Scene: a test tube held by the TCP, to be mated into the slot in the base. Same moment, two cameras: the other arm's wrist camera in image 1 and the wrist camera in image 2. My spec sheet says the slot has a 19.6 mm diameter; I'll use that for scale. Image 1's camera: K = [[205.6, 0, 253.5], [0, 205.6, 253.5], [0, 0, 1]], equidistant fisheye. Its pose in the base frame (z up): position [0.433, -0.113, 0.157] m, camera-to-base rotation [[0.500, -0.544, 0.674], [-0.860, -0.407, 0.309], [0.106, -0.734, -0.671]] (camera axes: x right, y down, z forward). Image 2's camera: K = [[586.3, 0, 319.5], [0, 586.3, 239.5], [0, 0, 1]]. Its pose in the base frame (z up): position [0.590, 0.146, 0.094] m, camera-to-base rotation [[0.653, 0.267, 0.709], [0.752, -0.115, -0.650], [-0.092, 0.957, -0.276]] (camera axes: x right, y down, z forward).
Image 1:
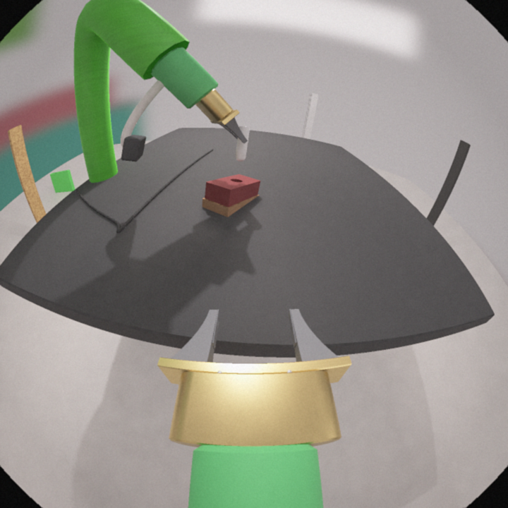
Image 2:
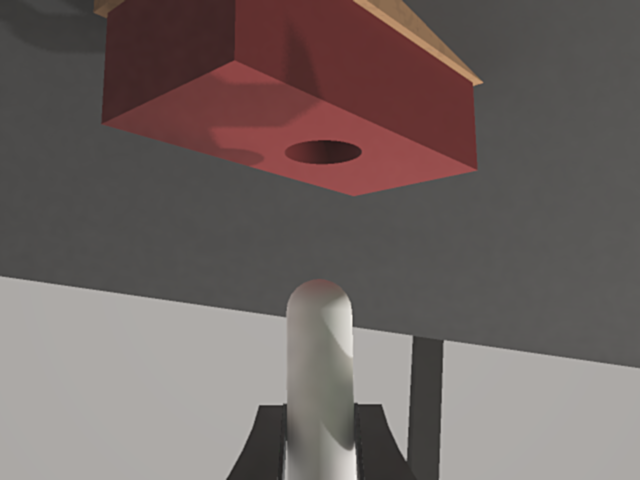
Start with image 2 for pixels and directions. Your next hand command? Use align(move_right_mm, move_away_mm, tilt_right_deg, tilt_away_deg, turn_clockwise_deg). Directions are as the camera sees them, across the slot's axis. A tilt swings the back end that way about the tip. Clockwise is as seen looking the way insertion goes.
align(1.4, -0.1, 0, 2, 0)
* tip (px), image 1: (239, 161)
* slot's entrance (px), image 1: (236, 180)
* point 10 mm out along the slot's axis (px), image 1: (237, 174)
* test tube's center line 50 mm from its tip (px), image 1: (244, 129)
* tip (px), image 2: (318, 280)
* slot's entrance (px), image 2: (323, 153)
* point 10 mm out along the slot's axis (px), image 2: (323, 191)
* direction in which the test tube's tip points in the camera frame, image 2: [-0.01, -0.98, 0.20]
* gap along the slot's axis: 32.1 mm
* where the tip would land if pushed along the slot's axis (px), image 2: (317, 153)
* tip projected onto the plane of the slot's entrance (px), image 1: (236, 180)
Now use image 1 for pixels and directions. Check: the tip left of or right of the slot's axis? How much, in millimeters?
right, 0.5 mm
